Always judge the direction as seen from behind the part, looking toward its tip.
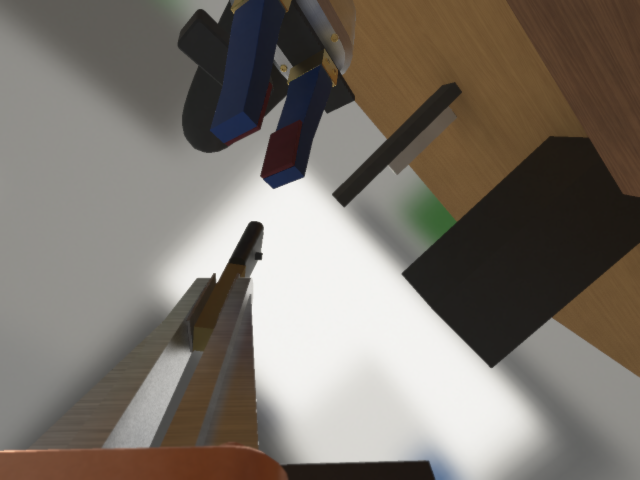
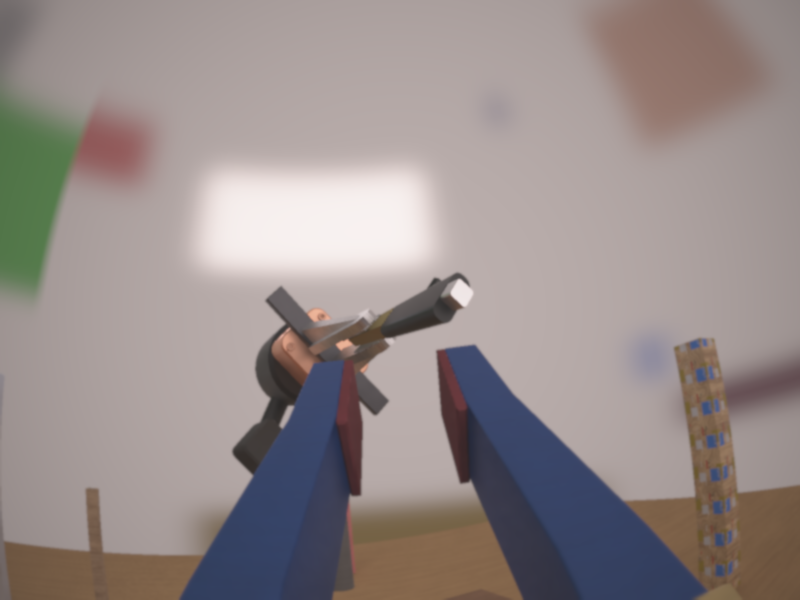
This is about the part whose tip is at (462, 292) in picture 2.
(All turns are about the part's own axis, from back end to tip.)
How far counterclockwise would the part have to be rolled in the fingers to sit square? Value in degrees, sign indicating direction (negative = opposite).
8
